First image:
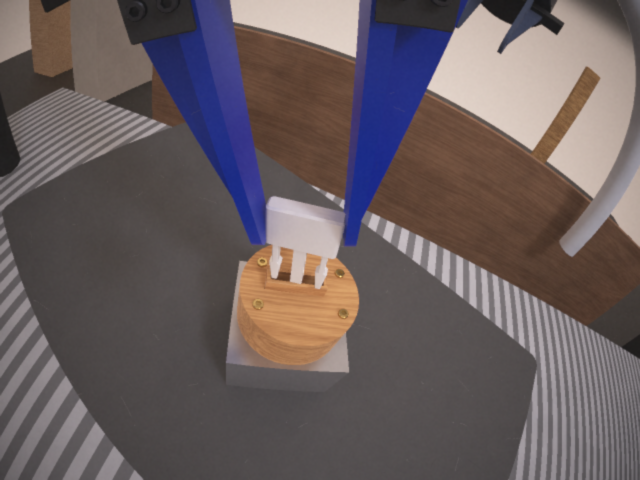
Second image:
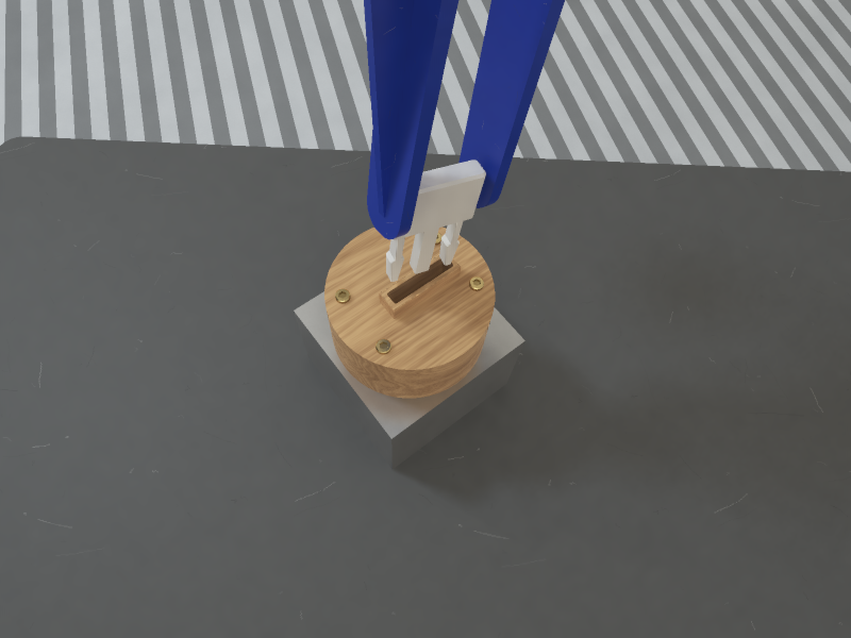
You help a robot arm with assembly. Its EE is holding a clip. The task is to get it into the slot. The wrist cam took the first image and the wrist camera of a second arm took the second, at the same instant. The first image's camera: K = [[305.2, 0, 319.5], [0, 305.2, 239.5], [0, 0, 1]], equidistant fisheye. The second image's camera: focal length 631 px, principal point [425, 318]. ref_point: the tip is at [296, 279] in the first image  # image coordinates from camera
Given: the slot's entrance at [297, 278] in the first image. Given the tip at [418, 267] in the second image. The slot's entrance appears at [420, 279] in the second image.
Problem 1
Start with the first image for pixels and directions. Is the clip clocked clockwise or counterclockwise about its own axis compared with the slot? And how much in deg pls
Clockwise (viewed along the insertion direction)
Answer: clockwise, 13°
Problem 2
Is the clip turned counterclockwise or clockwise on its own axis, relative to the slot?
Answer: clockwise
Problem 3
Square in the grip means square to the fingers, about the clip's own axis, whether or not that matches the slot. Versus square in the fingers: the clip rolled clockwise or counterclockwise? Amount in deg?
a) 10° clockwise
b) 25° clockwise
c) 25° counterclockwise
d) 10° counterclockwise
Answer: a
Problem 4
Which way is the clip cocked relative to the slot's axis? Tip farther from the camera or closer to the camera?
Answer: farther
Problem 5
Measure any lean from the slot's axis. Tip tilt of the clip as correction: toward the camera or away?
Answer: As correction, the tip should be tilted 3° toward the camera.
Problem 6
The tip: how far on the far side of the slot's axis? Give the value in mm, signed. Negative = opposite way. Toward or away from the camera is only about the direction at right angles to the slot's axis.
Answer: -3.5
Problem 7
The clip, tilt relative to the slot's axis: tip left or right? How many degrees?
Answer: right, 7°
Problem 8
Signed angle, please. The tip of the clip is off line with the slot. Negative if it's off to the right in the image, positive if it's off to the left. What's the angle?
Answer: -7°
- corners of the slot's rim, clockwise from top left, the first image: [271, 270], [323, 277], [324, 286], [270, 279]
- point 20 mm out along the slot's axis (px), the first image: [306, 256]
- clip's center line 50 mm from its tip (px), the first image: [306, 213]
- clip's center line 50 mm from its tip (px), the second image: [438, 181]
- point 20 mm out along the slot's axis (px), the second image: [422, 253]
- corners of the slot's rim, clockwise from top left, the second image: [386, 293], [445, 255], [454, 265], [395, 304]
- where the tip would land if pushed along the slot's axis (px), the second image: [418, 272]
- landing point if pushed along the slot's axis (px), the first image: [295, 282]
